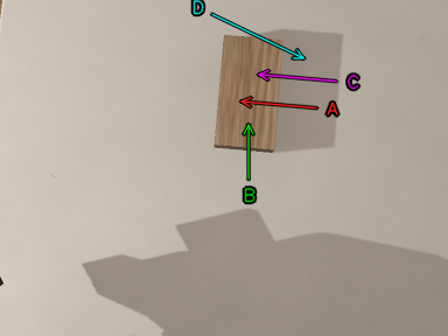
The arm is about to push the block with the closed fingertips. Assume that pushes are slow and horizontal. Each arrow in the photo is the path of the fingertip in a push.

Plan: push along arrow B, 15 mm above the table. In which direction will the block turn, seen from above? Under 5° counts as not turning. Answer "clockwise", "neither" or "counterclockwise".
neither
